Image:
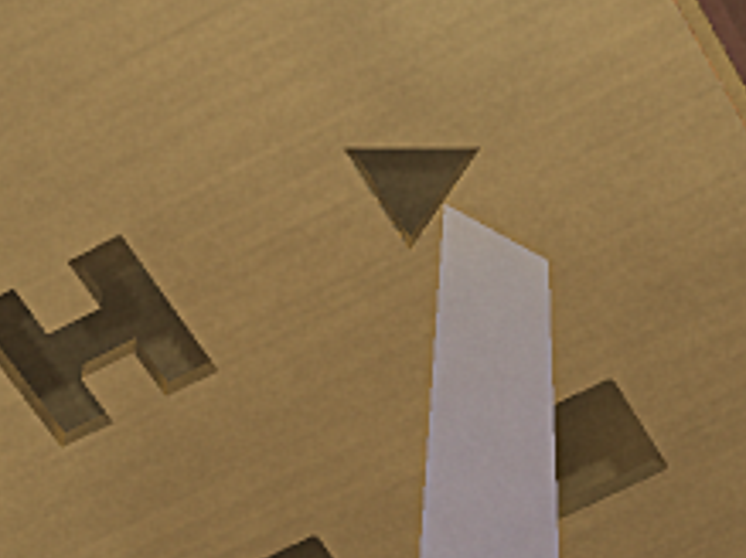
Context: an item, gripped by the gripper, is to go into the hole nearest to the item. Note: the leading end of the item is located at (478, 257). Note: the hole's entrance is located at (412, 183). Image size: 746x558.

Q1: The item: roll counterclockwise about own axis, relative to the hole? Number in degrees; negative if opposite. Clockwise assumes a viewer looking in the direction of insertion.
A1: -29.3
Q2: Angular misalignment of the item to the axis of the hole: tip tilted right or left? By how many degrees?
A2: 3.7 deg right
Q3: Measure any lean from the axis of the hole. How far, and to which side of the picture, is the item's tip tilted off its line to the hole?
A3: 3.7° to the right
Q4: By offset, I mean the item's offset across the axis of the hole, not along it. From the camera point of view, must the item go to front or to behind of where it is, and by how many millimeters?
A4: To behind, 2.8 mm
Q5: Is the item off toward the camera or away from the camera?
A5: toward the camera
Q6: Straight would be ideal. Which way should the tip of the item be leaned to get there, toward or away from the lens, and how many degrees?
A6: Toward the lens, 6.2°
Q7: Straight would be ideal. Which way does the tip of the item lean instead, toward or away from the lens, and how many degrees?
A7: Away from the lens, 6.2°
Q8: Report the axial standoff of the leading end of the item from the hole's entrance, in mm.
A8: 17.9
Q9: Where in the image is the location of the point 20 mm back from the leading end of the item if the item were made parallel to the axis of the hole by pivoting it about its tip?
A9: (493, 398)
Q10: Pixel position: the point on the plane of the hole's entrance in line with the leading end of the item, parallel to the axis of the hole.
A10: (467, 152)
